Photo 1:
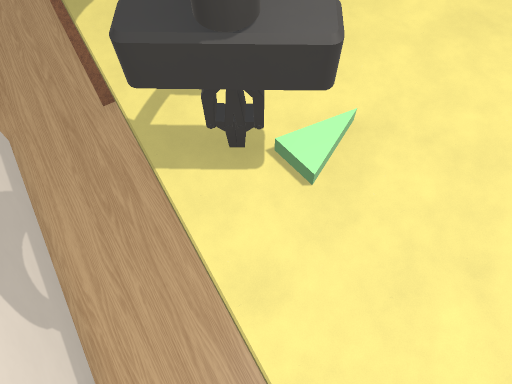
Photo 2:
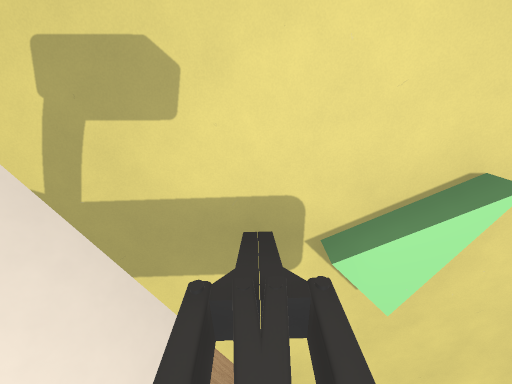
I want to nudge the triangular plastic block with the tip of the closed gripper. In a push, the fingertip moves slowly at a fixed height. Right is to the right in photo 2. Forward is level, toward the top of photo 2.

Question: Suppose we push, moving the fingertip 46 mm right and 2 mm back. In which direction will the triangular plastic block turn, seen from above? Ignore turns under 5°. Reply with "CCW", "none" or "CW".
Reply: none
